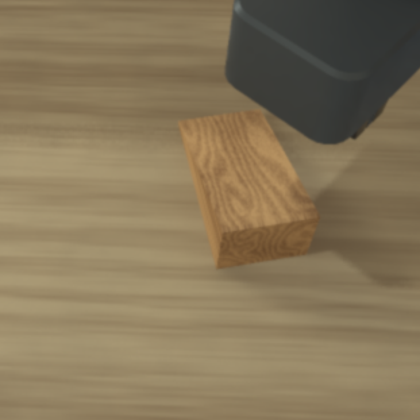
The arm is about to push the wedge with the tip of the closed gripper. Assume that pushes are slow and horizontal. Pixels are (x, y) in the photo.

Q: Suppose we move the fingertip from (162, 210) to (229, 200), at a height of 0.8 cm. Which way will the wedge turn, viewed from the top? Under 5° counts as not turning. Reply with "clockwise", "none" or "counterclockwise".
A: none

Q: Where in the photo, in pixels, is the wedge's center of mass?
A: (247, 193)

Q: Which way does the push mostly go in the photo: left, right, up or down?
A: right
